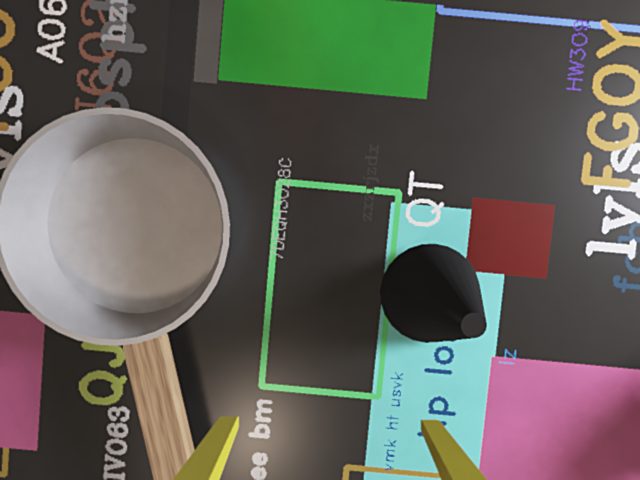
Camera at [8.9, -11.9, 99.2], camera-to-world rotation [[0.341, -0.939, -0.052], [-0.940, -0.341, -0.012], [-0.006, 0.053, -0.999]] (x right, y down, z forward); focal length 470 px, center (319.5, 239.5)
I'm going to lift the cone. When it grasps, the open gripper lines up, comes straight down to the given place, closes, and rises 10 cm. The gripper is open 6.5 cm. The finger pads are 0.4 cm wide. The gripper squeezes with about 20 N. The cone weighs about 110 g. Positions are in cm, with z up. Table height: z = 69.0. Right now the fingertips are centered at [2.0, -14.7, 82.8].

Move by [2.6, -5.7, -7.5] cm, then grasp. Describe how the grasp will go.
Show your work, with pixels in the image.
Open fingertips: [385, 348] and [511, 350]
Their height above the table: 6.3 cm
Way in: clear.
Between the pads: nothing. They close 0.3 cm to the side of it.
Answer: The fingers miss it, and close on air.

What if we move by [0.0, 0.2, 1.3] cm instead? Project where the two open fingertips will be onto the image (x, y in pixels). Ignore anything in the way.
[226, 435] and [422, 439]
